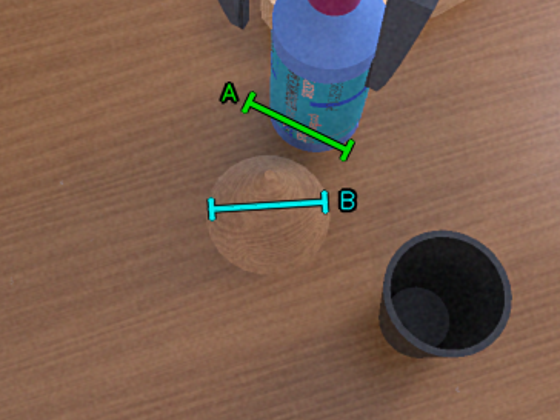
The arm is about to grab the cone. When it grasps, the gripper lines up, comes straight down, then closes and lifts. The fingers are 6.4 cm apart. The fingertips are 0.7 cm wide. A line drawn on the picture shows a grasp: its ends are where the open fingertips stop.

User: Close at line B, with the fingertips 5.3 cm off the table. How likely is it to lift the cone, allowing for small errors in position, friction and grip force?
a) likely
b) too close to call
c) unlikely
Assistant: c
